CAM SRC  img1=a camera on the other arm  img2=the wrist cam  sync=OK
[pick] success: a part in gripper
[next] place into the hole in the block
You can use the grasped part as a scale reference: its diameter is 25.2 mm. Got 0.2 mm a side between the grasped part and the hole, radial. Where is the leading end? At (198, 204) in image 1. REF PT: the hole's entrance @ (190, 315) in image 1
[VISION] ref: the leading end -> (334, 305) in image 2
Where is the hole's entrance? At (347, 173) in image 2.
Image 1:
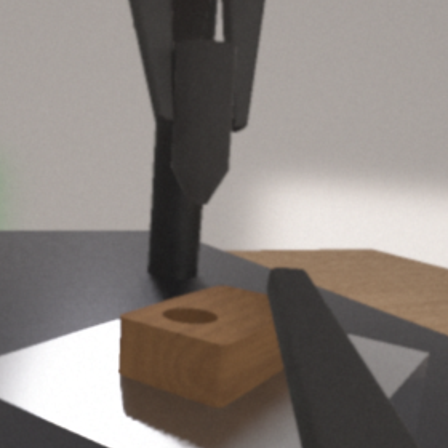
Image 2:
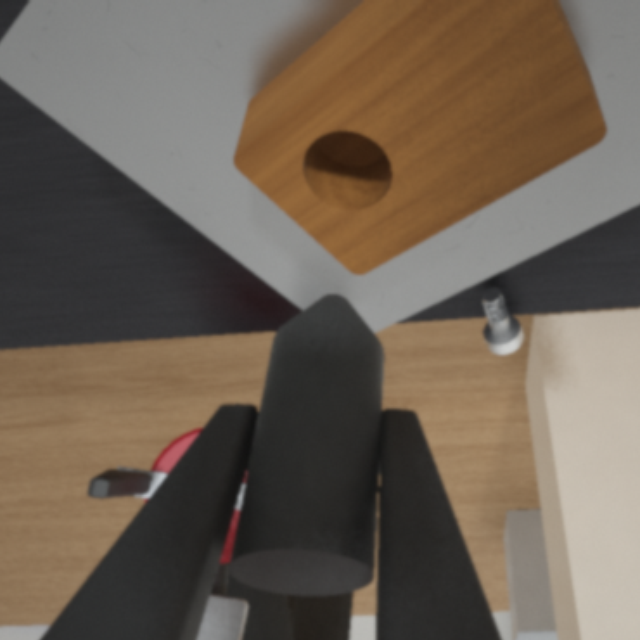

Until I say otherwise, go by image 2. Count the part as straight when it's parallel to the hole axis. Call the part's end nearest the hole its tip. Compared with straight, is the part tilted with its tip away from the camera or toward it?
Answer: It's tilted with its tip away from the camera.
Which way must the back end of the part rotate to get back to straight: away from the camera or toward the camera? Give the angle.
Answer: Away from the camera, 2°
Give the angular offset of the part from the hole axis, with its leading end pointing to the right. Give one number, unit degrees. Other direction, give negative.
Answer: 1
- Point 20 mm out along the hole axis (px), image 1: (193, 272)
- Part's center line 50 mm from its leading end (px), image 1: (204, 85)
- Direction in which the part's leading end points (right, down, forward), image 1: [-0.05, 0.98, 0.17]
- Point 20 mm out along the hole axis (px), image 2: (343, 219)
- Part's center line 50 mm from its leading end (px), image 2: (312, 493)
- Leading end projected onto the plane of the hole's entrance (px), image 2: (347, 173)
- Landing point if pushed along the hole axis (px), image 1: (189, 315)
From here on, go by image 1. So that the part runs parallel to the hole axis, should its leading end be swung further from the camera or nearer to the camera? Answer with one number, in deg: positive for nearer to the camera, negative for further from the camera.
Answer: -2
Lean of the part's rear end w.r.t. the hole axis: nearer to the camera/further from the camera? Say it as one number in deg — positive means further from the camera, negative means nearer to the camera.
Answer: 2
